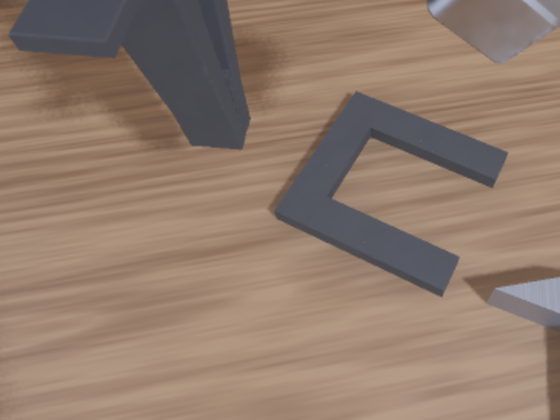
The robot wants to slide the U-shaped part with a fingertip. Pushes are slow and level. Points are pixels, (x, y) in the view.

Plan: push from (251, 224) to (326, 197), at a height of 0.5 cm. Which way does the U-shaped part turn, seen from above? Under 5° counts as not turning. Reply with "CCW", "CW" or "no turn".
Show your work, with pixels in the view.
In the view, it goes mostly right.
The center of mass is at (382, 179).
The push's line passes through the center of mass.
Pushing right, through the center of mass, slides it with almost no turn.
Answer: no turn
